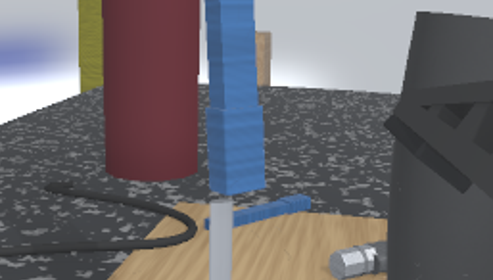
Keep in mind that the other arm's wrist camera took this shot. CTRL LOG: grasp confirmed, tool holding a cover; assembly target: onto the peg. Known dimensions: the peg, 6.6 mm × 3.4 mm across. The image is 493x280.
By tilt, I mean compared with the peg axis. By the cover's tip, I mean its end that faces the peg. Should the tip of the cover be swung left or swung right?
It should be swung left.
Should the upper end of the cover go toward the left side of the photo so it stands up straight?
No
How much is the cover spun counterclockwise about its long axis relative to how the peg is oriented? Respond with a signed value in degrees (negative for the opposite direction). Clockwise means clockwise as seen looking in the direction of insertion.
4.4
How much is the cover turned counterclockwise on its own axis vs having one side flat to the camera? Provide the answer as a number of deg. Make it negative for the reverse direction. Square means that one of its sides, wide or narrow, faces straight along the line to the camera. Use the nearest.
33.9
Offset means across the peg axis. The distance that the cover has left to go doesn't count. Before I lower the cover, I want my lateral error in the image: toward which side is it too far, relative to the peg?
The right.
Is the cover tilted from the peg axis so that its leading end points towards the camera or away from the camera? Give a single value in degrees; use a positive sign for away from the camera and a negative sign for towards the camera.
-2.6
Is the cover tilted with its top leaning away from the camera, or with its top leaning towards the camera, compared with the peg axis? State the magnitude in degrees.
away, 2.6 degrees
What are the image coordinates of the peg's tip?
(221, 200)
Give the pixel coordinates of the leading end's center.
(237, 189)
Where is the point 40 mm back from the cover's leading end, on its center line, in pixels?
(230, 27)
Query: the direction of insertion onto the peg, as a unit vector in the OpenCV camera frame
[-0.02, 0.93, 0.36]
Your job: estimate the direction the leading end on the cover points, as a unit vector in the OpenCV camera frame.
[0.05, 0.95, 0.32]
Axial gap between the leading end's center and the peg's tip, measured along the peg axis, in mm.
3.6 mm
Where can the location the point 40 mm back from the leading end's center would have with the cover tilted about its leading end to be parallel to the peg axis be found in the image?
(241, 27)
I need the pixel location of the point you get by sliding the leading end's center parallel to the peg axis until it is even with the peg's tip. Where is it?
(237, 203)
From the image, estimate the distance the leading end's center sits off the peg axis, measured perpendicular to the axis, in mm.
4.4 mm
